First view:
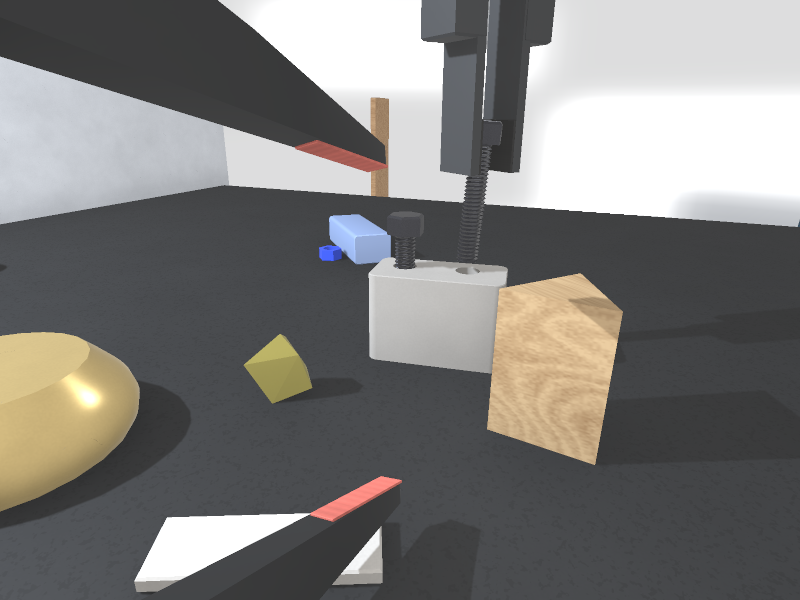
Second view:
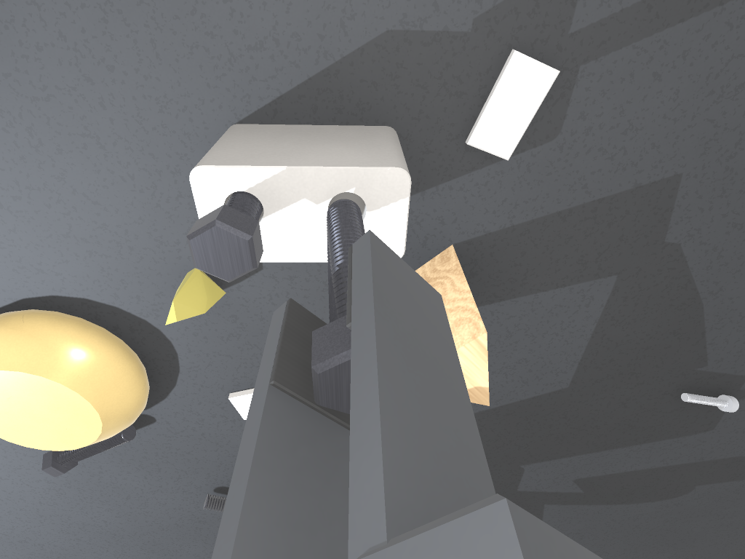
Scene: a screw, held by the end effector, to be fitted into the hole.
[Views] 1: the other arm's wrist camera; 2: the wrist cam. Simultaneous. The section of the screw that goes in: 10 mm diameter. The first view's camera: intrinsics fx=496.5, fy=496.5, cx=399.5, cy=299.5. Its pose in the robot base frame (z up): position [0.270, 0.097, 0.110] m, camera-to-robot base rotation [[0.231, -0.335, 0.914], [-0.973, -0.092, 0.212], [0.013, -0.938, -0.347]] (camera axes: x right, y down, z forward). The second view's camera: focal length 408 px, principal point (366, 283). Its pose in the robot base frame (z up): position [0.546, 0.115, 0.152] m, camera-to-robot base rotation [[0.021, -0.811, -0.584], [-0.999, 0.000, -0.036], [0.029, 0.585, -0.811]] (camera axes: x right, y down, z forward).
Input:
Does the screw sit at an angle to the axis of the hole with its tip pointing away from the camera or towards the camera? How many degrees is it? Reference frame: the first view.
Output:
1° away

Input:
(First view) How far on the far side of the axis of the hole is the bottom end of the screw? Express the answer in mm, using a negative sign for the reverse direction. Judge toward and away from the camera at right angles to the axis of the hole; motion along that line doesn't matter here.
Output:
1.1

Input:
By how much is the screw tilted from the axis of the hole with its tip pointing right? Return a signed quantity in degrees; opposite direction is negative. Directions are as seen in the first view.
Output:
-3

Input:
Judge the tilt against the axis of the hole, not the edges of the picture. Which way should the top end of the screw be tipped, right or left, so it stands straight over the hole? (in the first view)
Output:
It should be tipped left.

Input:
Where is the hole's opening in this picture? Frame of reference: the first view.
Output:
(467, 270)

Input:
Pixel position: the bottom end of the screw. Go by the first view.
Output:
(466, 260)

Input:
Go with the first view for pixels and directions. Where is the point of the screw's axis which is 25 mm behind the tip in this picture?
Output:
(473, 206)

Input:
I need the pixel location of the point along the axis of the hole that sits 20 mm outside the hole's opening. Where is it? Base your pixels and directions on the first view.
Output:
(470, 228)

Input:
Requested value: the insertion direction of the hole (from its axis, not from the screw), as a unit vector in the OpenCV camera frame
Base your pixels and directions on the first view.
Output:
[-0.01, 0.94, 0.35]

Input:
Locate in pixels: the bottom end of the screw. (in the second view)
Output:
(344, 214)

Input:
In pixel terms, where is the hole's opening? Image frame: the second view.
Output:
(347, 210)

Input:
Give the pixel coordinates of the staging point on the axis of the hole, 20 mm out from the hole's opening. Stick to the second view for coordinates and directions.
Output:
(346, 245)

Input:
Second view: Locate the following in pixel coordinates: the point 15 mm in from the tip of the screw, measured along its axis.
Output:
(346, 241)

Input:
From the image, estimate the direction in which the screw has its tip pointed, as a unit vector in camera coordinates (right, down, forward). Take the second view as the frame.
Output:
[-0.09, -0.59, 0.80]

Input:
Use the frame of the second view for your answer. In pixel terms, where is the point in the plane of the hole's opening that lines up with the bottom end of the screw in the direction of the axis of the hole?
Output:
(344, 206)

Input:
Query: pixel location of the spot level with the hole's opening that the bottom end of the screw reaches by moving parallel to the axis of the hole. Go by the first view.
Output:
(466, 270)
